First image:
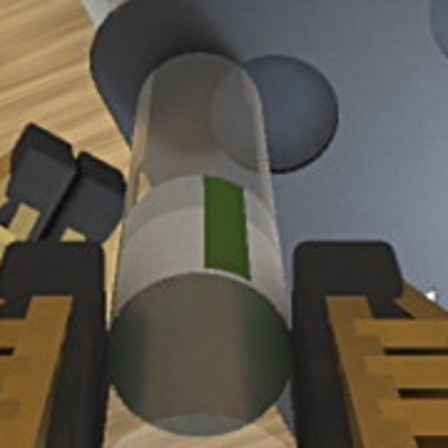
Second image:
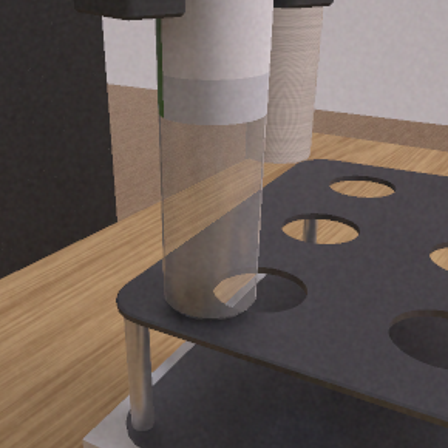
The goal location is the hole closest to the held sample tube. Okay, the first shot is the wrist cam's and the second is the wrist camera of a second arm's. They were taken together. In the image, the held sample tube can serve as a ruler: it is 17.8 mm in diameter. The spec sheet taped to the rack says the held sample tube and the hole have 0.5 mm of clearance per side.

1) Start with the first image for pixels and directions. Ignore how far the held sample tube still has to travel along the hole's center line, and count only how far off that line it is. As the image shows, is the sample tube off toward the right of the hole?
No
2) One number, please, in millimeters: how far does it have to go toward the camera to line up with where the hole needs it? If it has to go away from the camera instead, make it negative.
-3 mm
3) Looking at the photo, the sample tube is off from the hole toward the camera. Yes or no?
Yes
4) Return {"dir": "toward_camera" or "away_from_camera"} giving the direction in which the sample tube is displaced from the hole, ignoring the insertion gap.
{"dir": "toward_camera"}
